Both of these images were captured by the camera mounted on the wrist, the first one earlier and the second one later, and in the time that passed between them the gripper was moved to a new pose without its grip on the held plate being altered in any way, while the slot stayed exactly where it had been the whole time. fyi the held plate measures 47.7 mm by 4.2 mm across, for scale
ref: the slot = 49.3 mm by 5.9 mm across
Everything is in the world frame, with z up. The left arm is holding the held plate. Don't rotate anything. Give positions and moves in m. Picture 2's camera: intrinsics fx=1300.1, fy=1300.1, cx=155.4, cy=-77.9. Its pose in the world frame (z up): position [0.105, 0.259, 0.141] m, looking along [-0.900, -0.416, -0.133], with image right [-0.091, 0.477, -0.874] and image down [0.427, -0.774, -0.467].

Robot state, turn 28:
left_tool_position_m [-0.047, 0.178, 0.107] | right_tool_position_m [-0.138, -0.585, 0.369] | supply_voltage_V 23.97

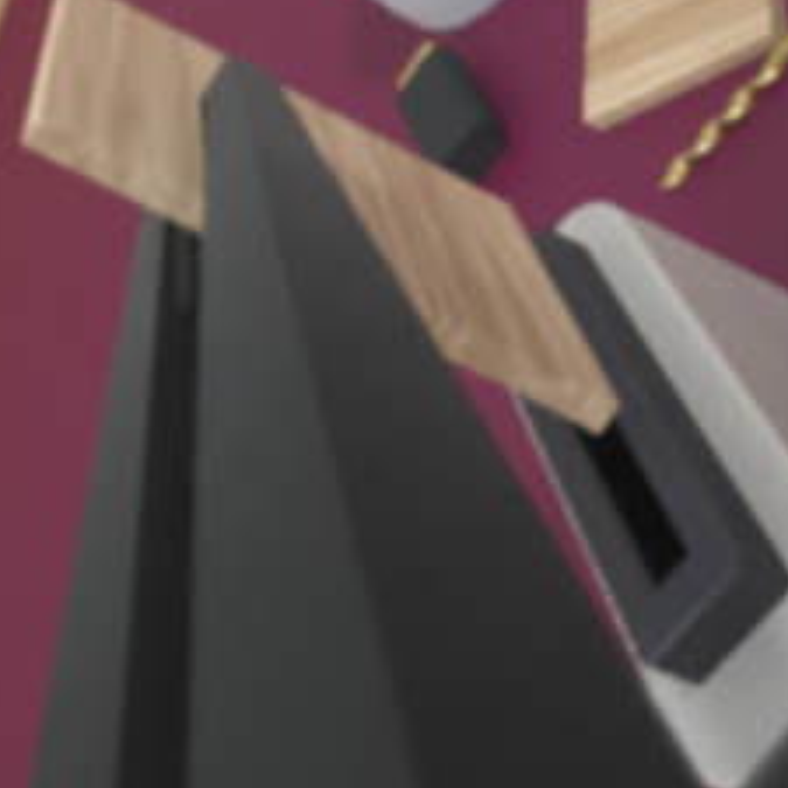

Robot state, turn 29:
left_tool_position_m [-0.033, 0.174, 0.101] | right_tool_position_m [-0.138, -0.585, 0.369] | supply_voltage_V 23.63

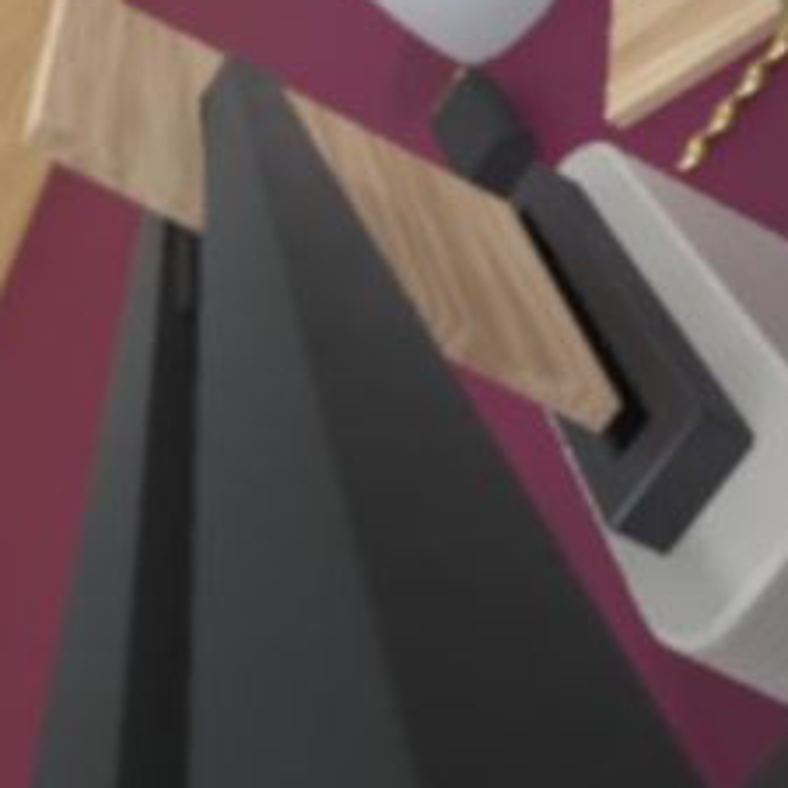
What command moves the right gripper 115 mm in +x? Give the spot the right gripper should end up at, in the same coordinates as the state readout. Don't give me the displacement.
[-0.023, -0.585, 0.369]

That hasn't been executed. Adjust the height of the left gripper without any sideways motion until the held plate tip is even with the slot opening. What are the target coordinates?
[-0.033, 0.174, 0.099]
